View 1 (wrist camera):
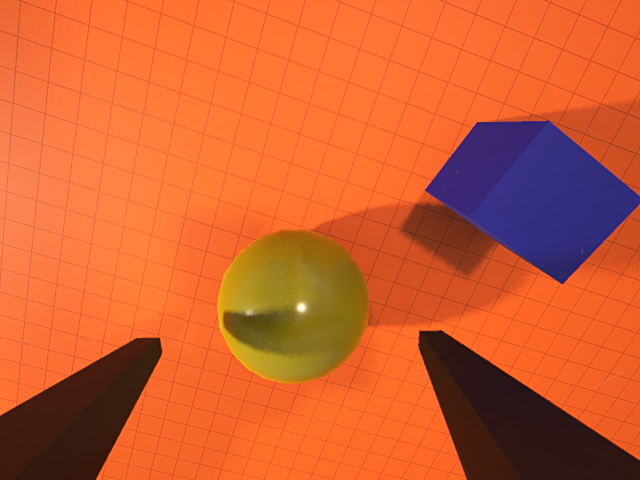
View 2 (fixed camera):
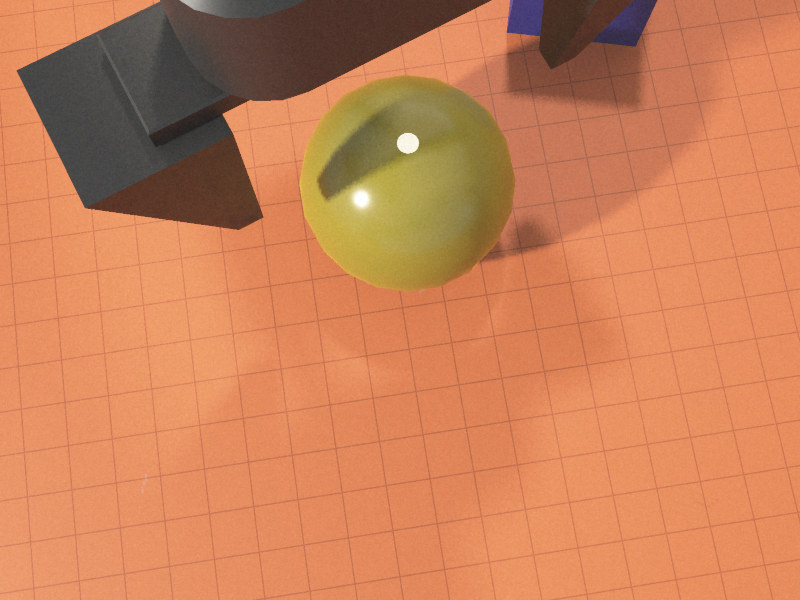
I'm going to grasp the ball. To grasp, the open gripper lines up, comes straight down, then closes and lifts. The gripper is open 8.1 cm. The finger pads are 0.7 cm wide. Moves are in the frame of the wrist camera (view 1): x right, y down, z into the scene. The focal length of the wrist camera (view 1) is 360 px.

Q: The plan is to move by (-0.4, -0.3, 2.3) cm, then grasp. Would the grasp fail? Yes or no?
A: No

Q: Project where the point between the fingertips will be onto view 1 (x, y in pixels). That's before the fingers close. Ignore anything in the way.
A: (284, 315)

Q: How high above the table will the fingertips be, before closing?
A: 3.7 cm

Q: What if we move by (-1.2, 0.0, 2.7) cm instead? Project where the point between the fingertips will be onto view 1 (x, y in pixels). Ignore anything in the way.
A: (264, 321)

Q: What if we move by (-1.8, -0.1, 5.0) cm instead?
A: (259, 307)

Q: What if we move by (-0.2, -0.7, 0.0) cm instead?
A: (283, 319)
